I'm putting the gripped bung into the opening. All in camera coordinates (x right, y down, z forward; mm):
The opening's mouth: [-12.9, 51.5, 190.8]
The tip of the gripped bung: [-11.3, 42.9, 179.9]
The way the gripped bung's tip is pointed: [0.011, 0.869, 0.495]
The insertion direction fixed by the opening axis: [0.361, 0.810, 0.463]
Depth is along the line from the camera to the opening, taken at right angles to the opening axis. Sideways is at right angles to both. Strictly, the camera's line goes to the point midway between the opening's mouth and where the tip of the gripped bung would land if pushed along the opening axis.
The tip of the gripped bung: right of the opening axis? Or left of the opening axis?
right
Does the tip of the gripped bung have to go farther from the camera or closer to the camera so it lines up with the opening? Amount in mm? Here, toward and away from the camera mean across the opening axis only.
farther, 7 mm
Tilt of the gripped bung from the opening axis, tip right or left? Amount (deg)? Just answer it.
left, 19 degrees
